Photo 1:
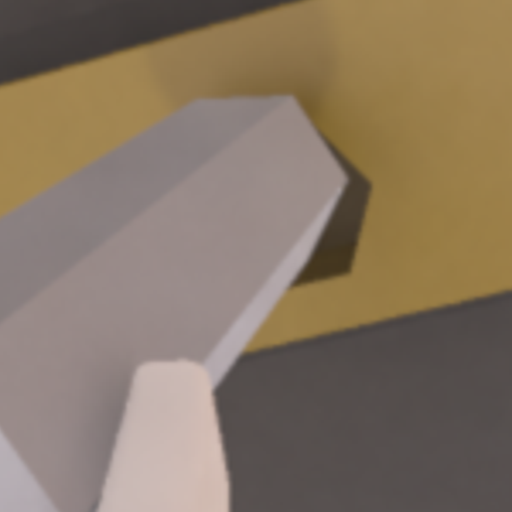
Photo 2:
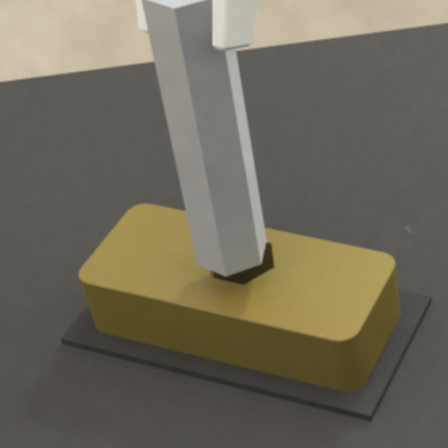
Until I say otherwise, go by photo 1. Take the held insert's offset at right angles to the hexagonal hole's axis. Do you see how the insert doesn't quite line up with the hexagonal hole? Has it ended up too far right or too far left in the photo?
It's ended up too far left.
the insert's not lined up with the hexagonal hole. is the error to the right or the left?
to the left
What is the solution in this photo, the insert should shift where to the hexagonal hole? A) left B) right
B
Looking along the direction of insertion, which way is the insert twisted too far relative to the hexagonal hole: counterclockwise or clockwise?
clockwise
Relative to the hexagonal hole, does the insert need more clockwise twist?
No.
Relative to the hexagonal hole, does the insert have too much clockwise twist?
Yes.
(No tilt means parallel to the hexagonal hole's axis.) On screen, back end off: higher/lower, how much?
Lower, 2°
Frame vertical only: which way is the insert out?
Toward the top
